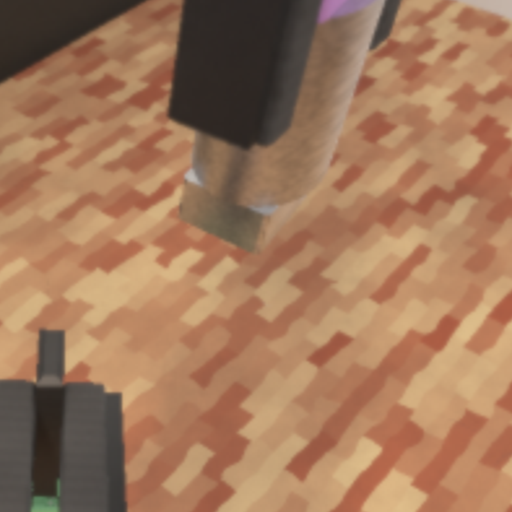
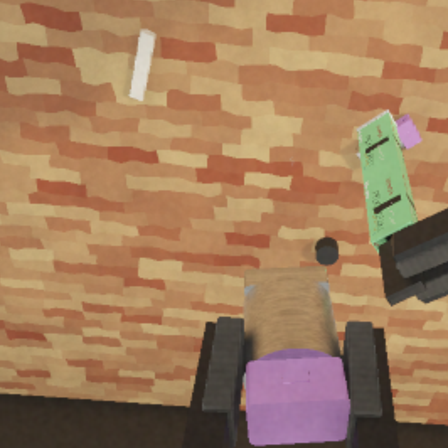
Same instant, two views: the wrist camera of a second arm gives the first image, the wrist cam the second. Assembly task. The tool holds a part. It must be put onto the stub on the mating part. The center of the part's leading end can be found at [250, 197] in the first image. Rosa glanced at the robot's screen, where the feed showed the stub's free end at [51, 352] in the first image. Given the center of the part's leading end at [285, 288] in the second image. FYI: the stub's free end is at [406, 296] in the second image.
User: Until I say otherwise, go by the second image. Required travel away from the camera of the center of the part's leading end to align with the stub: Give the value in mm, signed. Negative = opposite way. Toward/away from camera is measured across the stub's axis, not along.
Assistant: 18
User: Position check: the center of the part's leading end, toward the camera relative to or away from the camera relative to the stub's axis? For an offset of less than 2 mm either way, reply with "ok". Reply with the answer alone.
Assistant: toward
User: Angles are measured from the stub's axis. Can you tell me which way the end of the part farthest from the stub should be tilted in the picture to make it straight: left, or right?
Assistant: Left
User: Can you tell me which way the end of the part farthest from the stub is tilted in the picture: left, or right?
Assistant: Right
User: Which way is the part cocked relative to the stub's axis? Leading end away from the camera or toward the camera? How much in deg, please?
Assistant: 2 degrees away
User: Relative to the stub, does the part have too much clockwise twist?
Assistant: Yes.
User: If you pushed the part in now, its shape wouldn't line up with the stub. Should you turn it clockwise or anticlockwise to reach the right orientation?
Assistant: Turn it anticlockwise.
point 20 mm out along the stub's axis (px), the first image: [55, 253]
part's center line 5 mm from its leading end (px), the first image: [256, 173]
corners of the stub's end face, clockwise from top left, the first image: [45, 329], [58, 329], [57, 376], [43, 375]
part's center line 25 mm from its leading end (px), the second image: [290, 344]
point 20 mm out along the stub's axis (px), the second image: [413, 338]
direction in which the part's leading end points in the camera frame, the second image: [-0.06, -0.68, 0.73]
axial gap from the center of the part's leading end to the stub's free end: 13 mm
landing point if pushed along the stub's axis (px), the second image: [287, 262]
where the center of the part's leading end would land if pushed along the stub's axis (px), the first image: [235, 260]
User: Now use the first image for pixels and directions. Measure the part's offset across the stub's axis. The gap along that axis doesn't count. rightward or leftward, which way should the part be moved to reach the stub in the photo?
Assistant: leftward
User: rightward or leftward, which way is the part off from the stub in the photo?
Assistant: rightward
